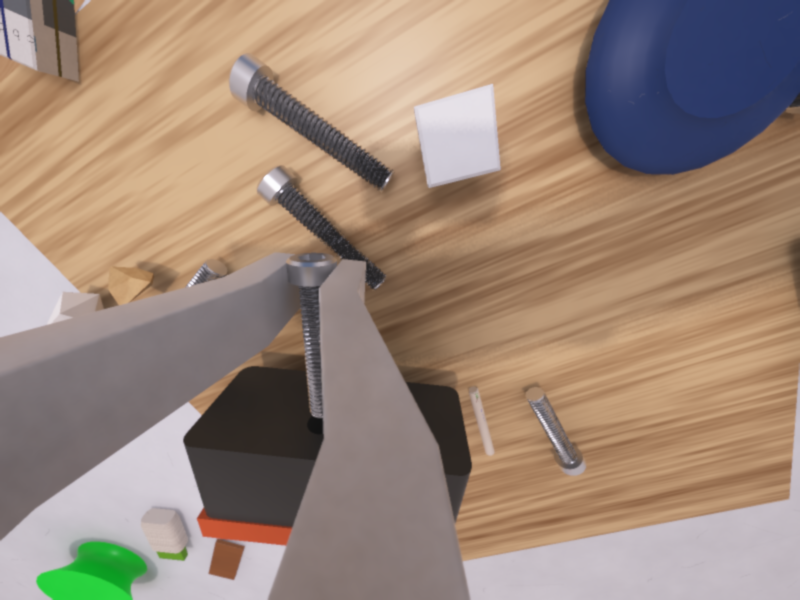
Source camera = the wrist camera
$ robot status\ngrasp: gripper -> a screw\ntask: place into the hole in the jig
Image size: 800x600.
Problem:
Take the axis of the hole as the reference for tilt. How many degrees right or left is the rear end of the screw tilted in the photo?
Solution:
2° left.

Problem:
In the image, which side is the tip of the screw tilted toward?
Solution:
Right

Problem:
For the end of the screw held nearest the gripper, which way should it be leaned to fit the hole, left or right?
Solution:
right

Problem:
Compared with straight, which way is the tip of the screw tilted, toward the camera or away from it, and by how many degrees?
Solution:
Toward the camera, 4°

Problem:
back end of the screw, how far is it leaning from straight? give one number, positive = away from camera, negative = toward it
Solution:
+4°

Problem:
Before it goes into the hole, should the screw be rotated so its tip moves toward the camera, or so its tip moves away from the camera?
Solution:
It should be rotated so its tip moves away from the camera.

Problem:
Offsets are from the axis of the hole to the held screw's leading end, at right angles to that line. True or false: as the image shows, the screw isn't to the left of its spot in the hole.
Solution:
True

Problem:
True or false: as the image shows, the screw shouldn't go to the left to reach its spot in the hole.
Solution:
False
